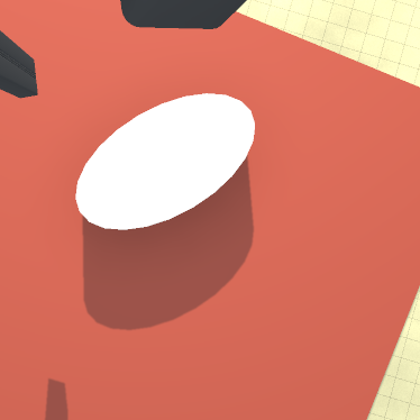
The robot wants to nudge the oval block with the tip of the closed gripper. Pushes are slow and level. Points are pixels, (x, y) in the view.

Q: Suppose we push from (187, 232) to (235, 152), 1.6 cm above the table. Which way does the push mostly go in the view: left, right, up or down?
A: up

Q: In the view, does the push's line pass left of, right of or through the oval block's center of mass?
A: Right of it

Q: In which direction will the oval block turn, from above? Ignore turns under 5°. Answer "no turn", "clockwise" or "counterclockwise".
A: counterclockwise
